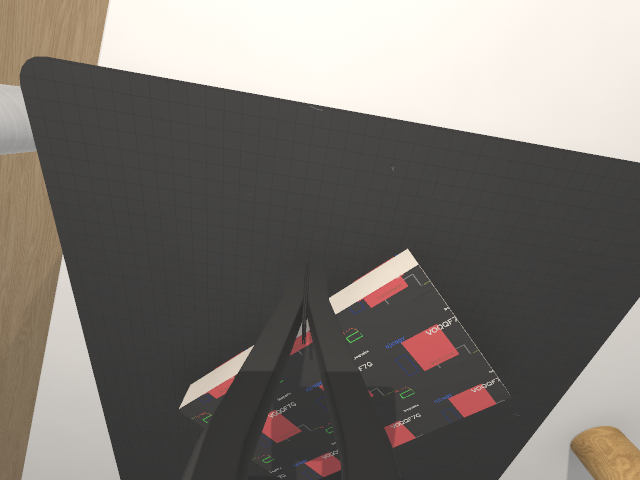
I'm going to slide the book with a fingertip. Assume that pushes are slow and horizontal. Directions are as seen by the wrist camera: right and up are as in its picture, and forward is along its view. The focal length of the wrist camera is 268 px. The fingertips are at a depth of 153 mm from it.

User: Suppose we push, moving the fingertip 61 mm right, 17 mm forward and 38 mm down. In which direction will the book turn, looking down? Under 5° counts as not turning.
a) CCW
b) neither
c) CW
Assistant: c
